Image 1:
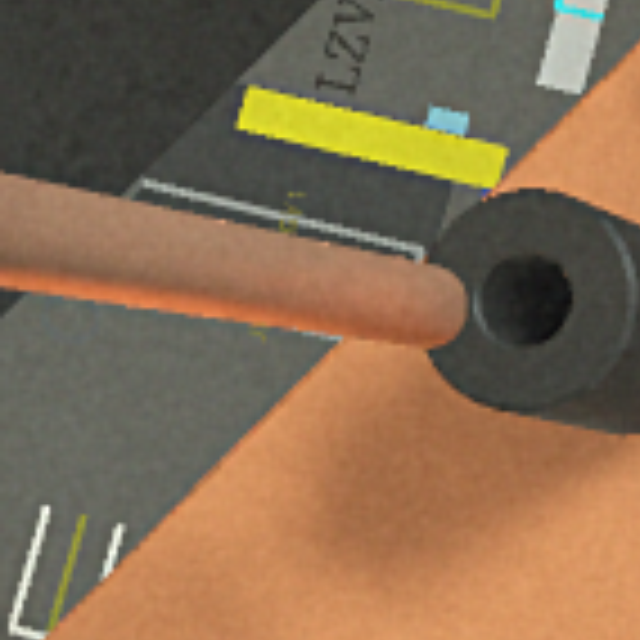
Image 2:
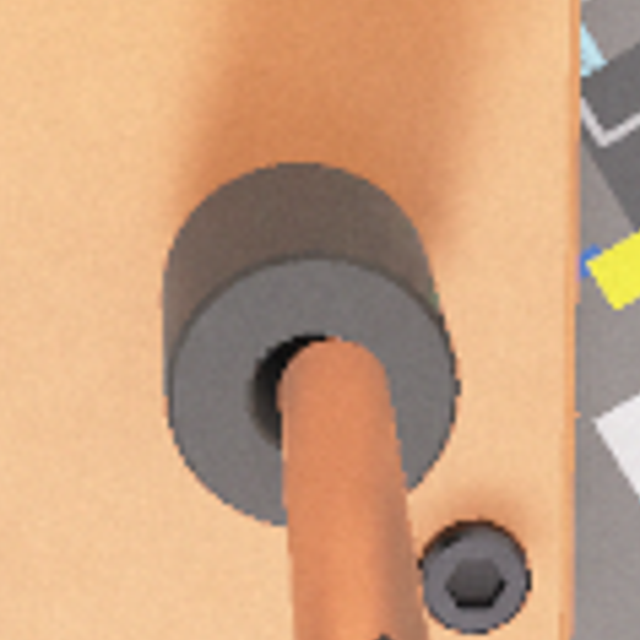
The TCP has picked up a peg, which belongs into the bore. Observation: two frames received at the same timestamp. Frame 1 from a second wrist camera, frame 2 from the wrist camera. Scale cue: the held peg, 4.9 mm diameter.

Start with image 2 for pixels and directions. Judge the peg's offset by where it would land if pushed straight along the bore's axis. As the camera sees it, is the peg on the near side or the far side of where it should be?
the near side
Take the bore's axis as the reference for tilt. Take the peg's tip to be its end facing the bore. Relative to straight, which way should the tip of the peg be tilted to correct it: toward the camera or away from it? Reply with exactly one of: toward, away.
toward
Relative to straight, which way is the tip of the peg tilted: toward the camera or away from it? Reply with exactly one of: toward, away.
away
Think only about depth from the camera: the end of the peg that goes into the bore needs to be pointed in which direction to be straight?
Toward the camera
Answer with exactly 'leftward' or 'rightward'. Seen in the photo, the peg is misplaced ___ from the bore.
rightward
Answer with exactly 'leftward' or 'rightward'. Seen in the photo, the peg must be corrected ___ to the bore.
leftward
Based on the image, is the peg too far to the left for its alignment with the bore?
No
